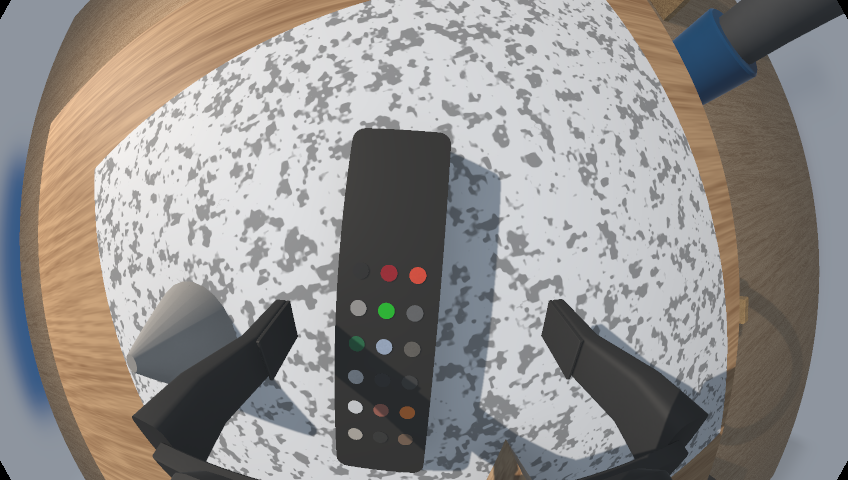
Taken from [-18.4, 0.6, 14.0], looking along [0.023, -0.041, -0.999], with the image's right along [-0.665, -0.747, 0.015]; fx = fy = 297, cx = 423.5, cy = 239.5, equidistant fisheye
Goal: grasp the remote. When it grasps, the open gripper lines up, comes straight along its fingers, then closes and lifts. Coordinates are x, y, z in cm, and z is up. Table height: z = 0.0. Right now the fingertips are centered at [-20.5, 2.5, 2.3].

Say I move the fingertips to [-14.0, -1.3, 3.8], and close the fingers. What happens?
The fingers miss it, and close on air.

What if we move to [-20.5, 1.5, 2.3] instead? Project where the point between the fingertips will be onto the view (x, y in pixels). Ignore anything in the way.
[438, 307]

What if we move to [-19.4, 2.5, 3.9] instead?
[398, 311]
